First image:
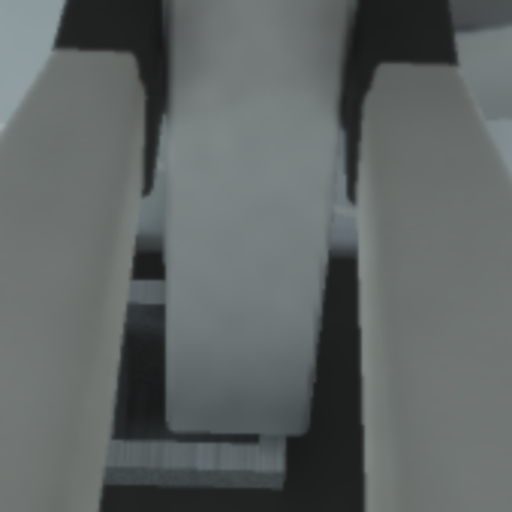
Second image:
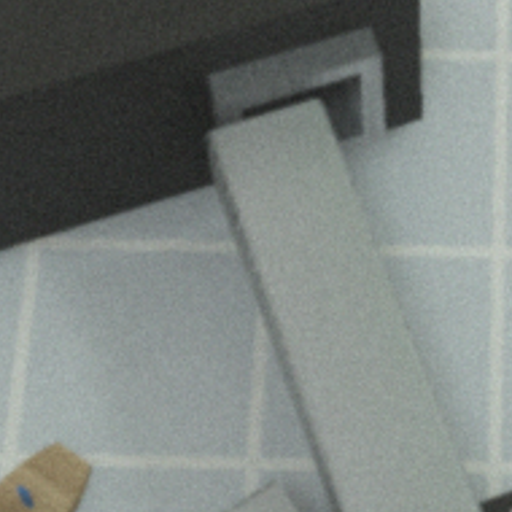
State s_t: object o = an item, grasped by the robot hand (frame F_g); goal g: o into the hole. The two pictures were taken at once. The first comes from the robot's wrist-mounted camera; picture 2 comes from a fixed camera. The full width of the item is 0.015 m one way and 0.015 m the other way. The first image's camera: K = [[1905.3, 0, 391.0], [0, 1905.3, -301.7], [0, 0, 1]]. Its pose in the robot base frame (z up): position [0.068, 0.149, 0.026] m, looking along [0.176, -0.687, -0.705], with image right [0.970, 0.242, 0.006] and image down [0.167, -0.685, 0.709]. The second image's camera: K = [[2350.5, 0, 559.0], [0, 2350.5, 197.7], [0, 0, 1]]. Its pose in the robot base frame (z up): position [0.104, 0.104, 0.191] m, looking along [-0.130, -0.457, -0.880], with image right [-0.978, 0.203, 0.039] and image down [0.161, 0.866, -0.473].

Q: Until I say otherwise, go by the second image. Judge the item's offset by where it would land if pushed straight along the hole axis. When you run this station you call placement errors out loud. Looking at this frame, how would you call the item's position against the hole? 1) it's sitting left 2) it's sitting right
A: 1
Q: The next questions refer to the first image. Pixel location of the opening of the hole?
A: (190, 371)
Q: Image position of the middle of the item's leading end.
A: (240, 365)
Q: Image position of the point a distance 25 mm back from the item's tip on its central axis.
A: (246, 249)
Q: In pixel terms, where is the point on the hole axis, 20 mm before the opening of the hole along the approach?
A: (191, 281)
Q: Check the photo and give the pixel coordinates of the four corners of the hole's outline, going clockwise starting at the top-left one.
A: (125, 302), (265, 307), (259, 444), (111, 440)
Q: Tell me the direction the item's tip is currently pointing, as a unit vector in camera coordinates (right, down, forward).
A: [-0.08, 0.70, 0.71]
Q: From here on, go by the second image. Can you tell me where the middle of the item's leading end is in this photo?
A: (267, 145)
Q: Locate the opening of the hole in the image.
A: (304, 122)
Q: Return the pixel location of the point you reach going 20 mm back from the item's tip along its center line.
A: (318, 278)
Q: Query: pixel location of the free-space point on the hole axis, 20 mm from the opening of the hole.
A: (356, 254)
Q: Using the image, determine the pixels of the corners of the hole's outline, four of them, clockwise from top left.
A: (241, 109), (360, 73), (364, 134), (251, 170)
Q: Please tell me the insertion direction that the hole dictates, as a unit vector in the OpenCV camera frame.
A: [-0.36, -0.83, 0.43]
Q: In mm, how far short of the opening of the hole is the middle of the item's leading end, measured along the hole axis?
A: 1 mm
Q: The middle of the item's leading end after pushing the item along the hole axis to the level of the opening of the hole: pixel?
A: (264, 135)
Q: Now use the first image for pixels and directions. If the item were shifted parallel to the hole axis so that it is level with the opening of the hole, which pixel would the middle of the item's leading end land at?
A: (240, 371)
